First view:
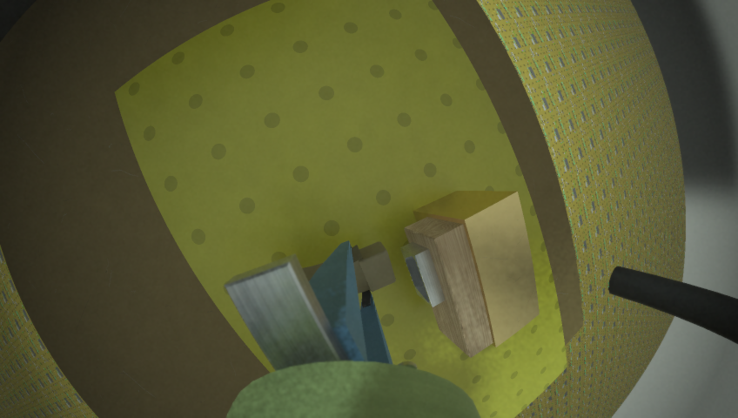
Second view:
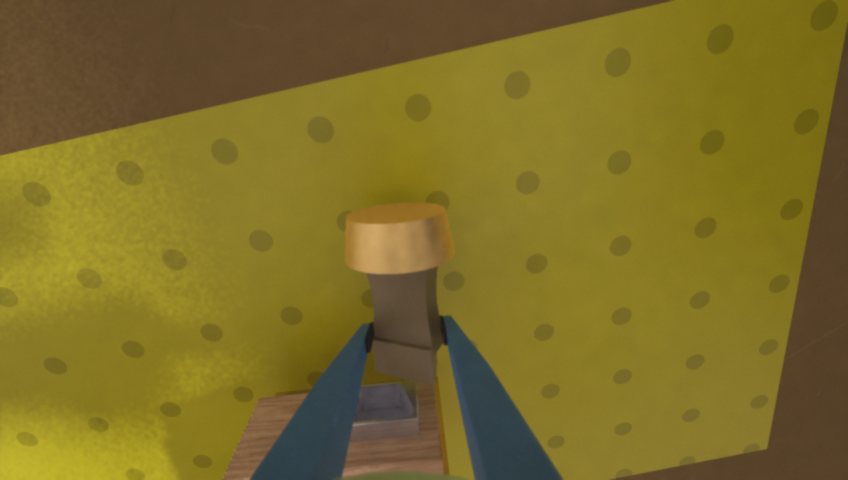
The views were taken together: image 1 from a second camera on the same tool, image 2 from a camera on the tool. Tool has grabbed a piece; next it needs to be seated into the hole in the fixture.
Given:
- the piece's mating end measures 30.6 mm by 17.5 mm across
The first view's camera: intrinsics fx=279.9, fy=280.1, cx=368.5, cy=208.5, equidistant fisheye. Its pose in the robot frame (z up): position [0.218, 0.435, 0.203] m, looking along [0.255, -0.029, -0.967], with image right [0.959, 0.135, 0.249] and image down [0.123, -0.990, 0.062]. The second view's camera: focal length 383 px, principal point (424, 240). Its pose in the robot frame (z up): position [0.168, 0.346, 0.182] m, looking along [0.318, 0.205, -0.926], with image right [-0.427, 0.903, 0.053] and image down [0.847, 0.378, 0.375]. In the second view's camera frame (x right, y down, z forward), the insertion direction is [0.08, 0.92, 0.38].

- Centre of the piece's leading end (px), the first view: (387, 258)
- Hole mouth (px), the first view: (416, 277)
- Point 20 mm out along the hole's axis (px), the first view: (388, 291)
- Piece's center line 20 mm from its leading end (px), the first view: (358, 271)
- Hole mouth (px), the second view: (376, 401)
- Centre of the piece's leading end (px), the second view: (411, 368)
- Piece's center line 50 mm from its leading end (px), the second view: (401, 267)
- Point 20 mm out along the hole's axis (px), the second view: (371, 367)
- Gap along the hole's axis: 11.6 mm
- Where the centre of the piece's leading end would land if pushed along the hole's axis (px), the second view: (413, 387)
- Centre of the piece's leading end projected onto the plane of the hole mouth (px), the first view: (403, 251)
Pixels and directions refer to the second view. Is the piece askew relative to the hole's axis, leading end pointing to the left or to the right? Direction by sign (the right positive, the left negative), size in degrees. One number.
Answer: -1
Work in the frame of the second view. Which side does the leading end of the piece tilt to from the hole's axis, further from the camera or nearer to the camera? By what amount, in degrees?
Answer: Nearer, 6°
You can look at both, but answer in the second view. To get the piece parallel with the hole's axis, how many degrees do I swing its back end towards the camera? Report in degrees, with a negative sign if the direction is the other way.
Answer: 6
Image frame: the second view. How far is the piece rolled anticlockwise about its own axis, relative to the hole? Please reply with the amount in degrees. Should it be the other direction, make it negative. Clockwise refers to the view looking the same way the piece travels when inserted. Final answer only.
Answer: -28
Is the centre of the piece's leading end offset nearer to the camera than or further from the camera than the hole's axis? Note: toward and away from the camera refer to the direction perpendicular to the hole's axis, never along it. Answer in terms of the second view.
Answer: Further
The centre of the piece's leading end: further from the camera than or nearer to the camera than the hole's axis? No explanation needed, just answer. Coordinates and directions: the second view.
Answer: Further
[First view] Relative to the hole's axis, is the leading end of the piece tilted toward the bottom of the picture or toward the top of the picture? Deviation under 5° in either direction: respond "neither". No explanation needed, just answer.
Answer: neither
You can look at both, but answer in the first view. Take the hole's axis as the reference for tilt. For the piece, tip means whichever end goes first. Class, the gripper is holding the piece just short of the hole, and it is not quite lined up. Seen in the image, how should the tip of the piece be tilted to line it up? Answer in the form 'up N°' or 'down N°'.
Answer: up 2°
